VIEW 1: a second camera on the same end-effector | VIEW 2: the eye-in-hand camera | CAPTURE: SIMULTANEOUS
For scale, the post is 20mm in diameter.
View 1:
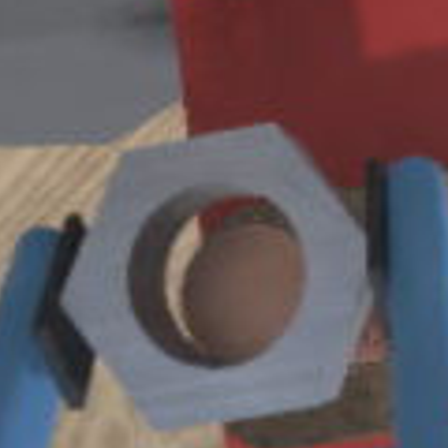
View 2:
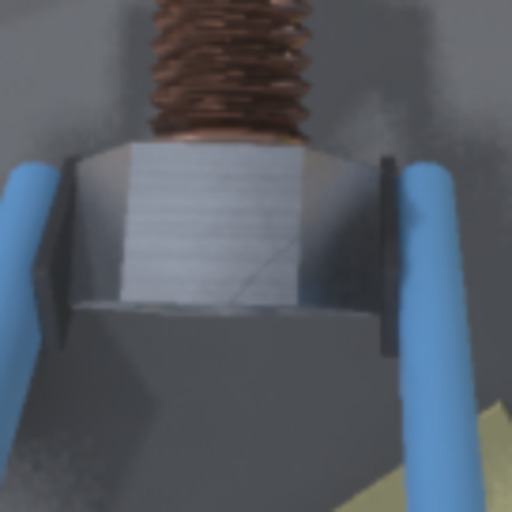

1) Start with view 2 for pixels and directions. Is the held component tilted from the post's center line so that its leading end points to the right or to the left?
right
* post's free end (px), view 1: [250, 295]
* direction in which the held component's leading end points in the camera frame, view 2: [0.03, -0.96, 0.28]
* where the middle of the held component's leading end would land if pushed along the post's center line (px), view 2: [231, 156]
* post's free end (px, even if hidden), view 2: [229, 154]
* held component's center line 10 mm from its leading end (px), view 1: [228, 276]
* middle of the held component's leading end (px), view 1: [246, 278]
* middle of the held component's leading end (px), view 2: [231, 164]
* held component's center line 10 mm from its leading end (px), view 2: [226, 249]
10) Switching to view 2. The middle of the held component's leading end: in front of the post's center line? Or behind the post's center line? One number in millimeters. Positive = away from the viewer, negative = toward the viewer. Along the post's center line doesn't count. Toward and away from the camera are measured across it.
+2.0
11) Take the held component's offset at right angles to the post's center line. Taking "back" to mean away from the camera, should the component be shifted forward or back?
forward
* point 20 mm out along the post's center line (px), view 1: [208, 286]
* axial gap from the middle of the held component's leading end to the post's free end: 1.0 mm
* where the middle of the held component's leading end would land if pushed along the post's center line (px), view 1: [248, 279]
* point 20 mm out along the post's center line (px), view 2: [225, 327]
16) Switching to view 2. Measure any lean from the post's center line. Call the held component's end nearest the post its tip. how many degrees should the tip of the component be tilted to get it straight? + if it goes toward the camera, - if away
+2.1°
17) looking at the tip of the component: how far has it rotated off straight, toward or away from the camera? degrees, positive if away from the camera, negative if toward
+2.1°
